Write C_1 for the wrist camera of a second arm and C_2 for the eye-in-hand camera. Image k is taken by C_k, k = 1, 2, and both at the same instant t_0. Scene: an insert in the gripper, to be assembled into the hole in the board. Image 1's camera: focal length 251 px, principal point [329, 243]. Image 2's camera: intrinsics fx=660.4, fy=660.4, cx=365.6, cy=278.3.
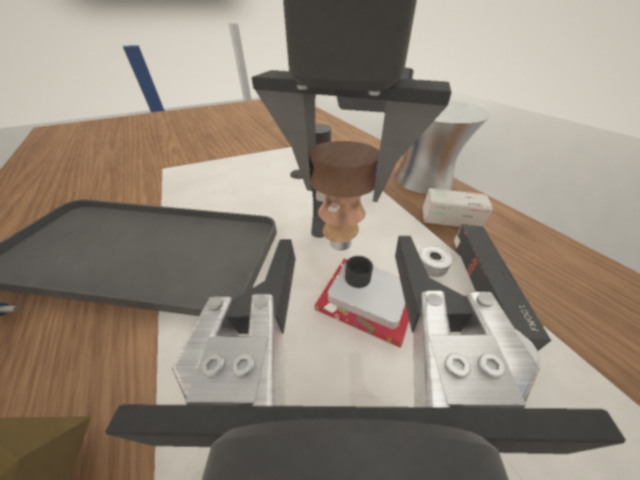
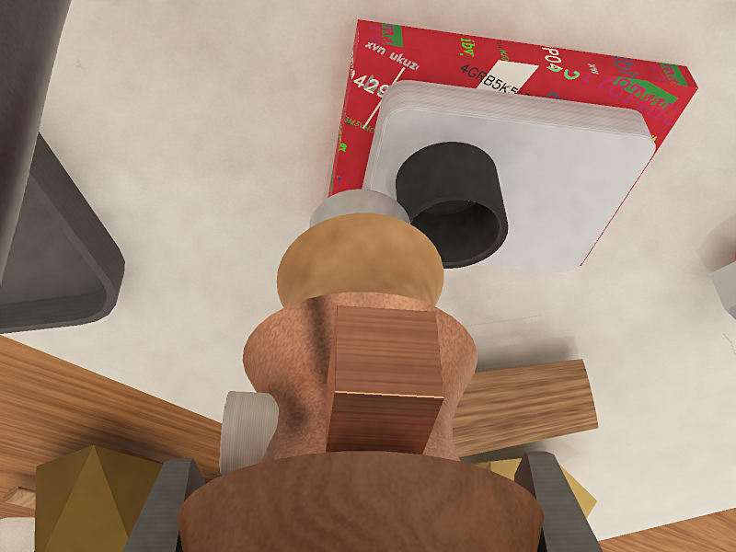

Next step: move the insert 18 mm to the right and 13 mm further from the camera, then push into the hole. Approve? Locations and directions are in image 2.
Not yet. Swing the insert's back end 3 deg further from the camera, pivoting on its tip. Then make that move, and guide it straight in.
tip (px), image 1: [340, 243]
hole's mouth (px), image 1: [359, 265]
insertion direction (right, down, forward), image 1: [-0.01, 0.74, 0.68]
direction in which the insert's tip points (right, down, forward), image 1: [-0.01, 0.77, 0.64]
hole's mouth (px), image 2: [453, 234]
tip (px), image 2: [359, 225]
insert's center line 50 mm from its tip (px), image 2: [360, 491]
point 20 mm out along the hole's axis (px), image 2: [464, 315]
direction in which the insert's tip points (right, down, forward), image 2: [-0.01, -0.75, 0.66]
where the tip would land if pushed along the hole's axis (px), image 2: [359, 195]
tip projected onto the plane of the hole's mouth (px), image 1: [340, 250]
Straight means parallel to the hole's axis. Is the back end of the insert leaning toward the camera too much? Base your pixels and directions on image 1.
No
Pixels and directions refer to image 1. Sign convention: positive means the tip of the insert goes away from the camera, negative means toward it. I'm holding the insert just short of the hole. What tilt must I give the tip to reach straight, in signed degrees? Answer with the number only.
3
